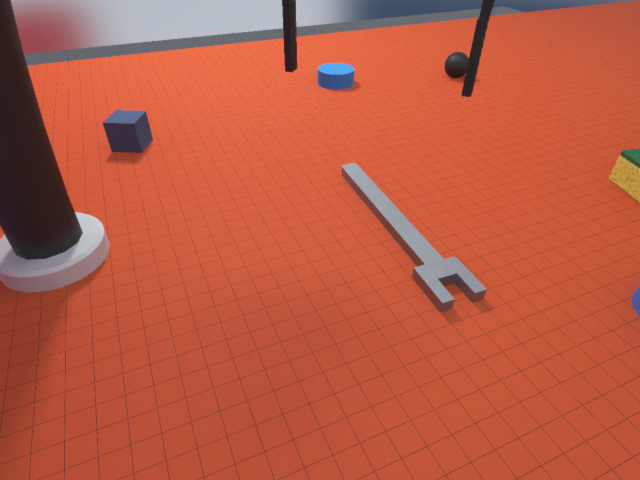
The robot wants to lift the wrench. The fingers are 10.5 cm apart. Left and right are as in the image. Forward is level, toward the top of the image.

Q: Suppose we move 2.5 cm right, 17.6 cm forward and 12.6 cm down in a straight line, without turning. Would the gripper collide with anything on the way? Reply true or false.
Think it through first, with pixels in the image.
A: Path of the gripper's tip: (373, 81) to (371, 141)
Height above the table: 17.0 cm to 4.4 cm
Nothing is in the way.
Answer: false
